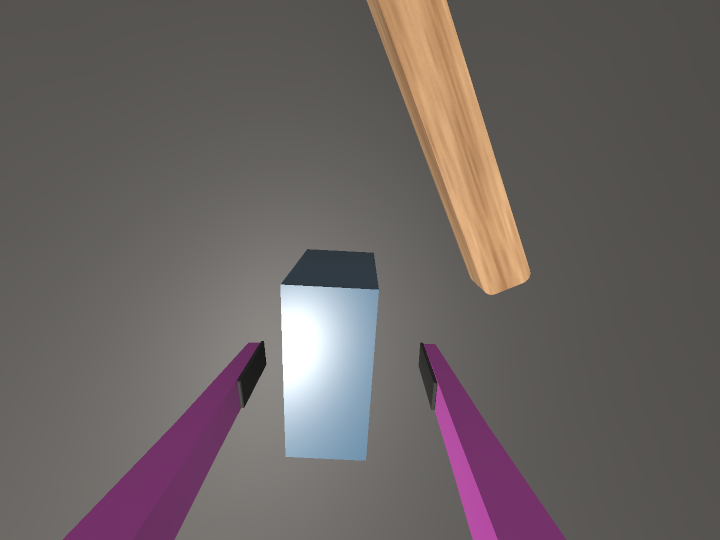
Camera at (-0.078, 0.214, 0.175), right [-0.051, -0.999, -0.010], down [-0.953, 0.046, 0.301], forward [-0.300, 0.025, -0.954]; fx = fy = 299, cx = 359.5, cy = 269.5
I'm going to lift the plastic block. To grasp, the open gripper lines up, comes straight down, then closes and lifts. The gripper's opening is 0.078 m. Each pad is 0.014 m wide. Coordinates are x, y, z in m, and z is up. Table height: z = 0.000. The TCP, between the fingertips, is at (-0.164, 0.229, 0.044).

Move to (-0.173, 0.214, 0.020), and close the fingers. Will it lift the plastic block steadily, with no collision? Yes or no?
No

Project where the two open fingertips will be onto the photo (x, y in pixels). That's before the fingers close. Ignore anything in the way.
(305, 343) and (437, 344)
